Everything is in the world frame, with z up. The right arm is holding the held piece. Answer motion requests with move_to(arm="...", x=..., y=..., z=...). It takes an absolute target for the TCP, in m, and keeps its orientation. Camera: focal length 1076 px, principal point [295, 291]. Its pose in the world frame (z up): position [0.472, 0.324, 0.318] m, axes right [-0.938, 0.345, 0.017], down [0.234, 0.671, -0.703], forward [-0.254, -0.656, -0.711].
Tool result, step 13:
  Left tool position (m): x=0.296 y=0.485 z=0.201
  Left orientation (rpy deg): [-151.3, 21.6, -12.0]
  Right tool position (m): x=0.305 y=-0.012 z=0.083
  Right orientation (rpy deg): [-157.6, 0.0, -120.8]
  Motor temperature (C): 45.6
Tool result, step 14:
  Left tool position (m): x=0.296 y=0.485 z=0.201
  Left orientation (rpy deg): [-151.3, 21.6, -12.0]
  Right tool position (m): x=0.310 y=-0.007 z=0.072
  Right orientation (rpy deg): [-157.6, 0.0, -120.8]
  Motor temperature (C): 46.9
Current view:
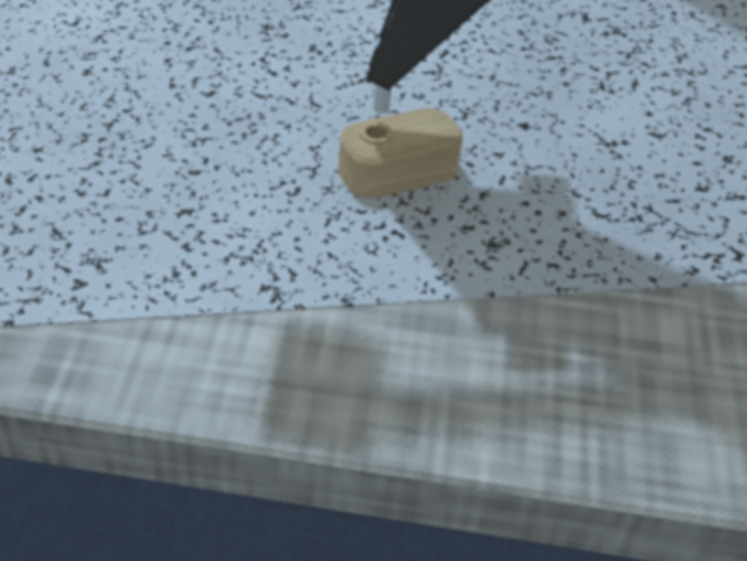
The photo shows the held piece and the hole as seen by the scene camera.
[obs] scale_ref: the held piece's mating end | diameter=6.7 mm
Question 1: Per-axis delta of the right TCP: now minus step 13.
x=0.005 y=0.005 z=-0.011
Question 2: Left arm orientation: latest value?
[-151.3, 21.6, -12.0]
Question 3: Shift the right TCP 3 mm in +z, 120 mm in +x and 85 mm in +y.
move_to(arm="right", x=0.430, y=0.078, z=0.075)
